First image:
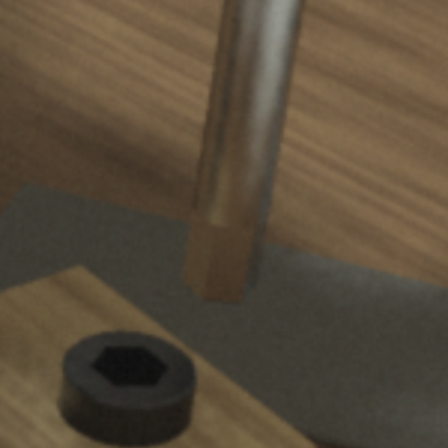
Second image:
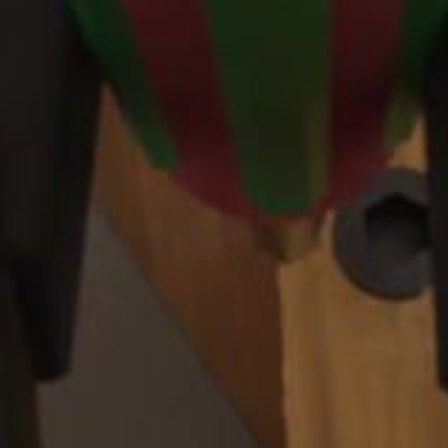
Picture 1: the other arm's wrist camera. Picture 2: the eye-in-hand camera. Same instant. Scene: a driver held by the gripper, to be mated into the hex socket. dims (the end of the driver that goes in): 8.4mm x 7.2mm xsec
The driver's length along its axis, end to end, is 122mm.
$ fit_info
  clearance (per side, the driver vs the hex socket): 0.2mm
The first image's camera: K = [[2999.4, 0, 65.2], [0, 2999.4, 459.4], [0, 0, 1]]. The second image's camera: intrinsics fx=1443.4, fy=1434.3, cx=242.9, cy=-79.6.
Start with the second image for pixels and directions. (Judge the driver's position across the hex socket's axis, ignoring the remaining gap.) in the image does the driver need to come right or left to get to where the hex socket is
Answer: right
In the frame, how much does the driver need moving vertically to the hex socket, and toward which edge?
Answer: 1 mm, toward the top edge
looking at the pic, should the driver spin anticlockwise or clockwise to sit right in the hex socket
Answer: anticlockwise
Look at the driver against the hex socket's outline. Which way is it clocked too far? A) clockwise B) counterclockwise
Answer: A
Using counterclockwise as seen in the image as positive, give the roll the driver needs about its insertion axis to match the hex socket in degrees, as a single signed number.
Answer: 4
